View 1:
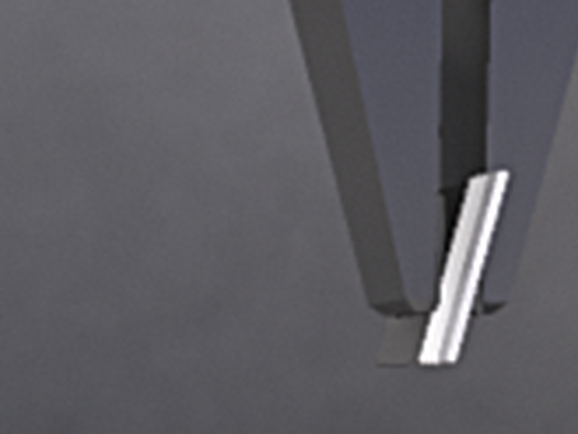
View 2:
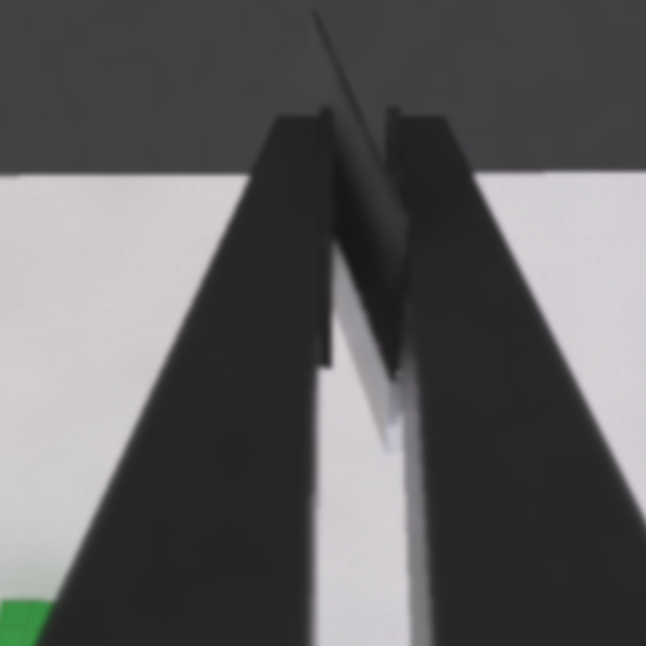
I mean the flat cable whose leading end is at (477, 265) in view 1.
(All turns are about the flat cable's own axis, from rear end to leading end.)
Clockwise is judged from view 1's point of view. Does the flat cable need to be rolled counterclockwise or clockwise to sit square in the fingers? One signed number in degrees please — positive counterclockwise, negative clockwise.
16

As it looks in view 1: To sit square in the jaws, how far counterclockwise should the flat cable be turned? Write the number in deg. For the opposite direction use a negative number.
16

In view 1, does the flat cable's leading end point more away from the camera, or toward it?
toward

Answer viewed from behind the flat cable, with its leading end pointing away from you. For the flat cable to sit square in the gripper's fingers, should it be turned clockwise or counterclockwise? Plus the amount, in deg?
clockwise, 16°

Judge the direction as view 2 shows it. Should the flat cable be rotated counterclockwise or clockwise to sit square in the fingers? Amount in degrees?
clockwise, 16°

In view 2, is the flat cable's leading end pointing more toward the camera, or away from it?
away
